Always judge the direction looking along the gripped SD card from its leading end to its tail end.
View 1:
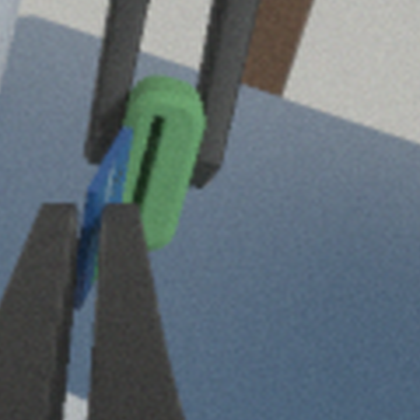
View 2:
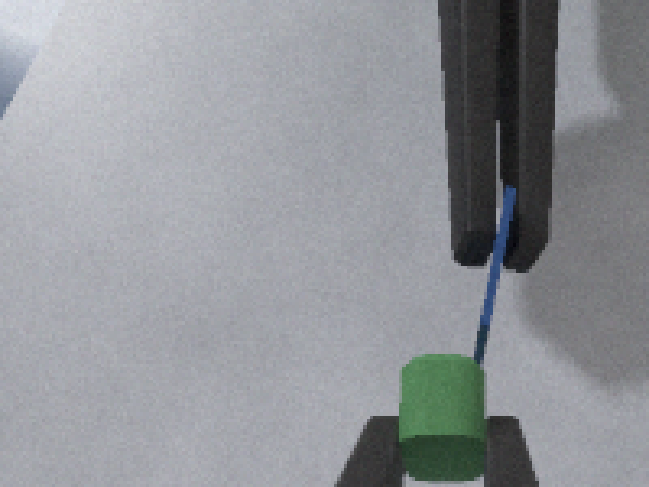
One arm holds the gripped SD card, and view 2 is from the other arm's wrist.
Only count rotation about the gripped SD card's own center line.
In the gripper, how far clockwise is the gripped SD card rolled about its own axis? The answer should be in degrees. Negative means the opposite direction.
-7.9
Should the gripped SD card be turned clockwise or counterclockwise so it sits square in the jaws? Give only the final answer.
Clockwise
